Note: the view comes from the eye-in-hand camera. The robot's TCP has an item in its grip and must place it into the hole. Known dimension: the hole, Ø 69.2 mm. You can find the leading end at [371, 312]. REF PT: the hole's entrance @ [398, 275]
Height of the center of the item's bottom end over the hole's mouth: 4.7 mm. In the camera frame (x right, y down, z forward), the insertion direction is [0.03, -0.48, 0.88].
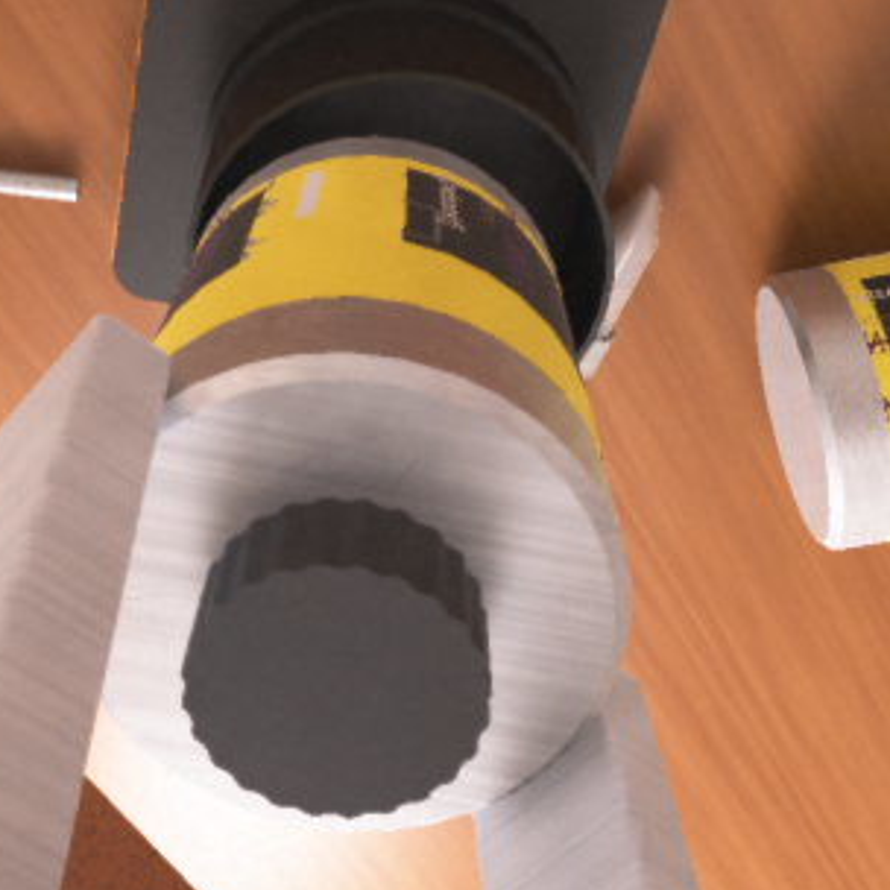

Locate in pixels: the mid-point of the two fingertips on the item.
[330, 571]
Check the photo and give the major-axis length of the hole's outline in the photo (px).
413 px
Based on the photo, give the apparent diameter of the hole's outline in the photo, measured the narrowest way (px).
361 px
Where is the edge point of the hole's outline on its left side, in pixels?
[193, 278]
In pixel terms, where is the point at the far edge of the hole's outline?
[399, 444]
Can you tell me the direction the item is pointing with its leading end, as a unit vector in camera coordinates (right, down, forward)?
[0.07, -0.37, 0.93]
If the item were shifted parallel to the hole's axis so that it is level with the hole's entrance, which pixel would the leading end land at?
[372, 298]
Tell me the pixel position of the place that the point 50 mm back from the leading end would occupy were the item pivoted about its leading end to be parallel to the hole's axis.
[371, 503]
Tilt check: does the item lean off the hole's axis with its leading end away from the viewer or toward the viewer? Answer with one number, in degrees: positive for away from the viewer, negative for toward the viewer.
7
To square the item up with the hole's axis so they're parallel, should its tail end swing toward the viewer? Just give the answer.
No
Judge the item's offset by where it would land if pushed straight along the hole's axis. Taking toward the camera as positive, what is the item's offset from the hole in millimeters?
-4.4 mm
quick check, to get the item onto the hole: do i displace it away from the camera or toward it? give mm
toward the camera, 4.4 mm
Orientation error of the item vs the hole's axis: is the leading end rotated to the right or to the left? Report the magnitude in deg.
Right, 2°
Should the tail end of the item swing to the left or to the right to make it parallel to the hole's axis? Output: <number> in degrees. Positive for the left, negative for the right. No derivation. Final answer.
-2
